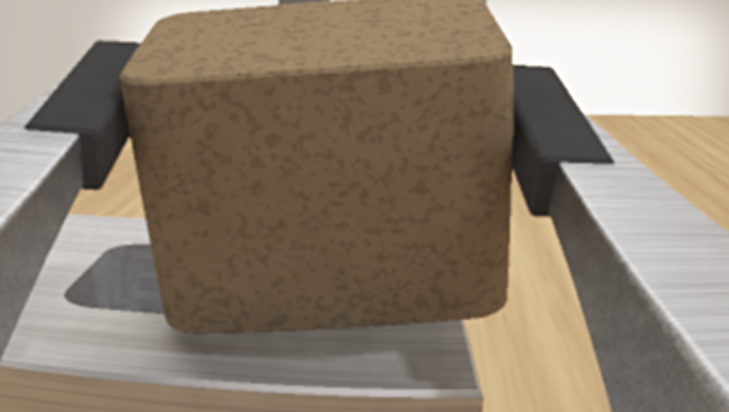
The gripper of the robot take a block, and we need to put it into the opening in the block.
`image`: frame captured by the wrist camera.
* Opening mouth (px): [234, 280]
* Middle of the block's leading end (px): [335, 270]
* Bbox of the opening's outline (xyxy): [52, 241, 394, 325]
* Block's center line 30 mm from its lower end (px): [320, 84]
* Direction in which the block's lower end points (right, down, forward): [0.09, 0.94, 0.34]
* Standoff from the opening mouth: 0.0053 m
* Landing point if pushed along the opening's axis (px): [334, 303]
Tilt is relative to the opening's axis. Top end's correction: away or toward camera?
away
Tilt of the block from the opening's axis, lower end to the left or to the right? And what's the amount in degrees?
Right, 6°
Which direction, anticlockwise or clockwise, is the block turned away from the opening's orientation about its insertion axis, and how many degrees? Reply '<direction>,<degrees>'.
anticlockwise,2
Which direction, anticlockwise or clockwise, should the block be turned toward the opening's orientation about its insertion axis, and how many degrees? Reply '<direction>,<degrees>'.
clockwise,2
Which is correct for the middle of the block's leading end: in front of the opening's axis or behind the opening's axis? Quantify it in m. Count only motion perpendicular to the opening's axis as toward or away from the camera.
In front, 0.0099 m
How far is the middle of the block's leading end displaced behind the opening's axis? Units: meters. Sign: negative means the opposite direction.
-0.0099
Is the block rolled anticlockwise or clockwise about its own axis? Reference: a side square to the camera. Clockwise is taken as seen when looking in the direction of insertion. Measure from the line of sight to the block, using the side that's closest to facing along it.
Clockwise
